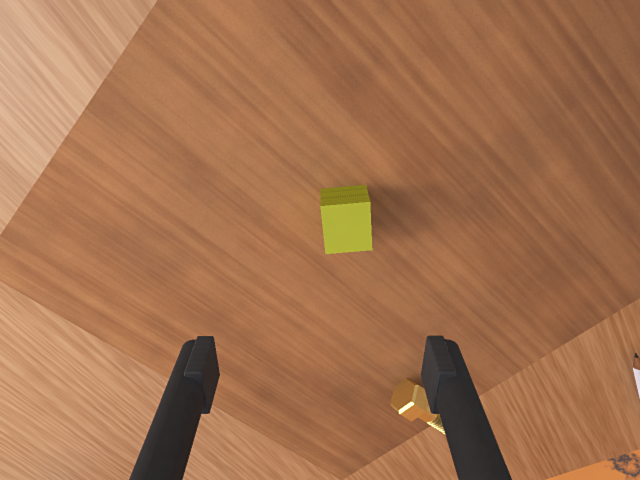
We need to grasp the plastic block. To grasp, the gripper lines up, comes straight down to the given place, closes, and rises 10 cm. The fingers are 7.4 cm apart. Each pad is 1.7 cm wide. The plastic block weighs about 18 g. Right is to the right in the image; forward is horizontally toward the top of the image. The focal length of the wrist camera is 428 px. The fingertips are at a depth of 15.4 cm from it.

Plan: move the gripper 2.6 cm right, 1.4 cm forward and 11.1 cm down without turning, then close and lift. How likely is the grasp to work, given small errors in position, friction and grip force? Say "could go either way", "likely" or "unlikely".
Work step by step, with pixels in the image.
Open fingertips: [300, 196] and [431, 196]
Their height above the table: 1.1 cm
Way in: clear.
The fingers overlap it by 1.3 cm from their tips.
Width at the pads: 2.7 cm
Once gripped, the pads press on it head-on.
Weight: about 18 g
Center of mass: [345, 219], 1.2 cm horizontally from the middle of where it's gripped
The pads can hold that.
Answer: likely
